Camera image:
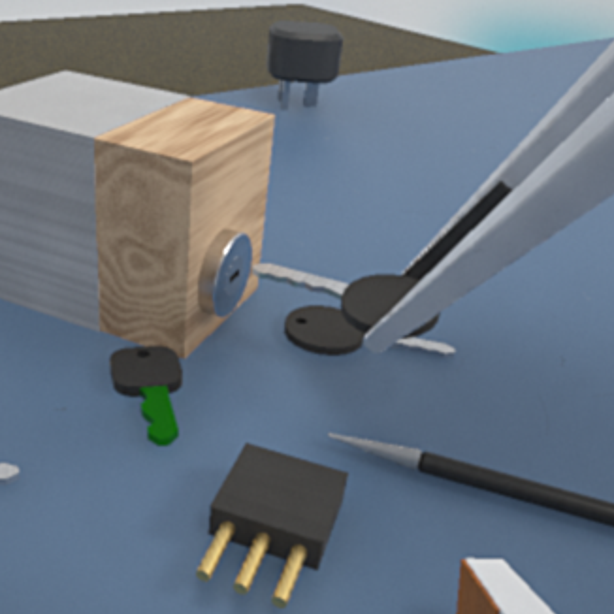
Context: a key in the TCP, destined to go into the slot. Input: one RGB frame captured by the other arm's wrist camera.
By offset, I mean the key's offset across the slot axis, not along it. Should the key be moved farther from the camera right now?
Yes
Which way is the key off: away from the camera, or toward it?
toward
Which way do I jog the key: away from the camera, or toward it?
away
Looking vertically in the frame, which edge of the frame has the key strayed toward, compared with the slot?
The top edge
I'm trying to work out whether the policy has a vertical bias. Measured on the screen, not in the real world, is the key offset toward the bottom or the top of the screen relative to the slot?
Top
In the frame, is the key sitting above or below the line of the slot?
Above
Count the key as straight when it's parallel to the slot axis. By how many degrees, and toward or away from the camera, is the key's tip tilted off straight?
3 degrees, away from the camera.
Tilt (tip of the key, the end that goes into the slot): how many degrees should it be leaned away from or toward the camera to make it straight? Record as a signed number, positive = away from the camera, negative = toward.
-3°
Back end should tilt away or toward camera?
away
